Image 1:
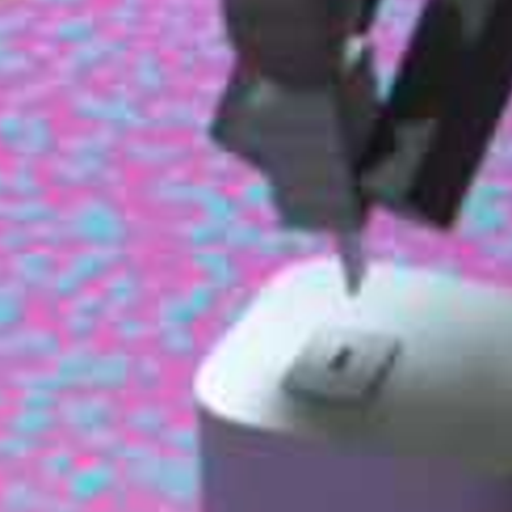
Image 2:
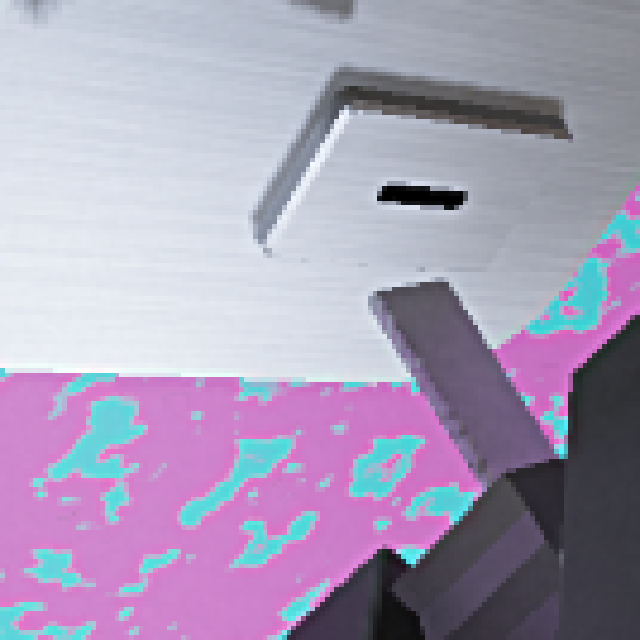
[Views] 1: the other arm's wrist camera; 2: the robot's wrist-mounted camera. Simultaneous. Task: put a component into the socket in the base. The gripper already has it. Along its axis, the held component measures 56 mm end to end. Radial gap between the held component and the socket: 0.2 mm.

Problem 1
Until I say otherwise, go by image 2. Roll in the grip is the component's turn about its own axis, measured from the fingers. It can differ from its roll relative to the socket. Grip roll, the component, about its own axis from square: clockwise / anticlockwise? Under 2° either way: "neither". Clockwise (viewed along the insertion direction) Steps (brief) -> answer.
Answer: Across its leading end, its midline runs from [400, 296] to [412, 283]
Square in the fingers, that would run from [398, 297] to [414, 283]
So it's rolled about 18° anticlockwise
Answer: anticlockwise

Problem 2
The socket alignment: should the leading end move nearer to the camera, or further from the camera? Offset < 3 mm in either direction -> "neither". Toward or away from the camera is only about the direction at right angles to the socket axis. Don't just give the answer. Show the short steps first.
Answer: Image 2: leading end at [406, 290], socket at [423, 196]
Image 1: leading end at [358, 283], socket at [341, 357]
Let g be the gap along the axis, d the offset away from image 2's camera, and s the offset to the right in image 2
s ≈ -3.8 mm
In image 2 it looks 4.2 mm out along the axis: 0.79 g + 0.61 d + 0.01 s = 4.2
In image 1 it looks 10.7 mm out along the axis: 0.86 g - 0.26 d - 0.44 s = 10.7
Solving: g = 9.1 mm, d = -4.8 mm
Answer: further

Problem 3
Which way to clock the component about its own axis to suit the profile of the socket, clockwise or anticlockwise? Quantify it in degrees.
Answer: 1° clockwise

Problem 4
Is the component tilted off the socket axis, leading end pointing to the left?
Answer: yes

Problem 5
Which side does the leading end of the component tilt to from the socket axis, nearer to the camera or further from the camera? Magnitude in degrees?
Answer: 15° nearer

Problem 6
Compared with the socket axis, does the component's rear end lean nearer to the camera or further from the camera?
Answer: further

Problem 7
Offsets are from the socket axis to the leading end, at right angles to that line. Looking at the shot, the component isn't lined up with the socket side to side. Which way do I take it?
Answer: Right
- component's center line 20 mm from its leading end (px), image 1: [331, 168]
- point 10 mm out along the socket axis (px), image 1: [343, 296]
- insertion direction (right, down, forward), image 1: [-0.02, 0.82, 0.57]
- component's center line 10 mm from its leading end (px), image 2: [492, 426]
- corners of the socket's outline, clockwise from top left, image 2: [385, 182], [470, 192], [459, 210], [373, 201]
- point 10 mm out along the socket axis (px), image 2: [490, 309]
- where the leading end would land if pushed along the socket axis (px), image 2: [346, 185]
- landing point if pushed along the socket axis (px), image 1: [356, 338]

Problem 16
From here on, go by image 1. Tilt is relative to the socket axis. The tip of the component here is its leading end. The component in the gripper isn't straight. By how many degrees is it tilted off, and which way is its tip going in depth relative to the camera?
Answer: 10°, tip away from the camera

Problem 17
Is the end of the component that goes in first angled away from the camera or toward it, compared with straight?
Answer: away
